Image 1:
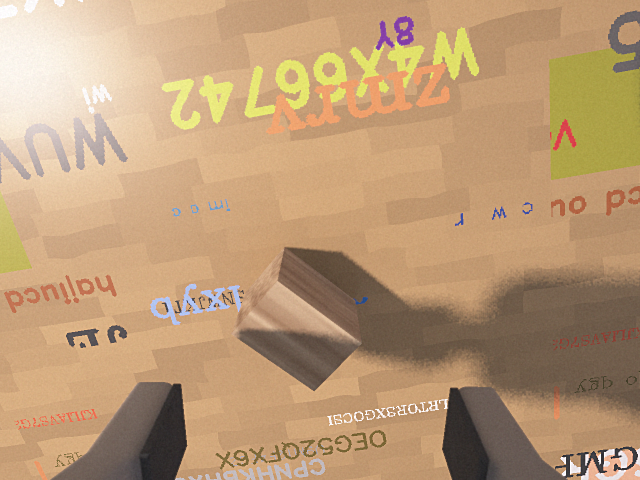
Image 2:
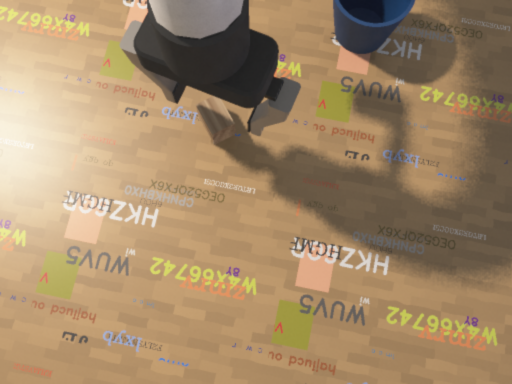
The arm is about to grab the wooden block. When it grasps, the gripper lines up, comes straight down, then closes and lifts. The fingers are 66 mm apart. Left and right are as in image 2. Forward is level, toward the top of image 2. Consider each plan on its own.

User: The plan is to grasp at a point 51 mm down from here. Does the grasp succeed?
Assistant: Yes.

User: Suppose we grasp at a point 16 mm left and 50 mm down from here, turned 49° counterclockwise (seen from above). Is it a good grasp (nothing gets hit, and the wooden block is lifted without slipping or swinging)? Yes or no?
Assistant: Yes

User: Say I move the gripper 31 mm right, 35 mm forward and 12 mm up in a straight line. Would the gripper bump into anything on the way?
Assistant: No.

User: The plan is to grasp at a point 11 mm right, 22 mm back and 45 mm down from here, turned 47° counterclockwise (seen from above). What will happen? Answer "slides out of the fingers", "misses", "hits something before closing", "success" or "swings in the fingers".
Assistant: misses

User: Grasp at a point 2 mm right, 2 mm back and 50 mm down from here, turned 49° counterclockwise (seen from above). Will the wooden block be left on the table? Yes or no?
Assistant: No

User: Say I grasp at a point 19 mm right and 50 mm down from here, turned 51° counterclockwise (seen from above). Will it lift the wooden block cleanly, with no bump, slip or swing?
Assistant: Yes.

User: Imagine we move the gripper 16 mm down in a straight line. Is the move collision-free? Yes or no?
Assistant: Yes

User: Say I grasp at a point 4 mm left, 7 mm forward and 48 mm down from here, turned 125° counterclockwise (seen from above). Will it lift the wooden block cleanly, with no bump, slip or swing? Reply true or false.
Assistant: true

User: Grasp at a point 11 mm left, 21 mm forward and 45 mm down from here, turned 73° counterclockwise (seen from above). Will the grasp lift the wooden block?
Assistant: Yes.
